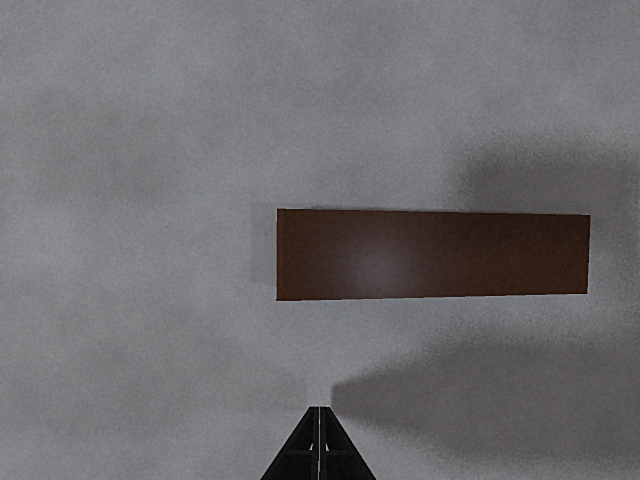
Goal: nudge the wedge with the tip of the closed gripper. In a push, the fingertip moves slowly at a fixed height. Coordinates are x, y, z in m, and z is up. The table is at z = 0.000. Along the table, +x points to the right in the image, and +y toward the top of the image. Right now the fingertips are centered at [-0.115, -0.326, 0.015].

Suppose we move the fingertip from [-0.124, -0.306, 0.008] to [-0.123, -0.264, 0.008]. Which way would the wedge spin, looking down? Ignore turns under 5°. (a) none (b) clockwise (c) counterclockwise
b
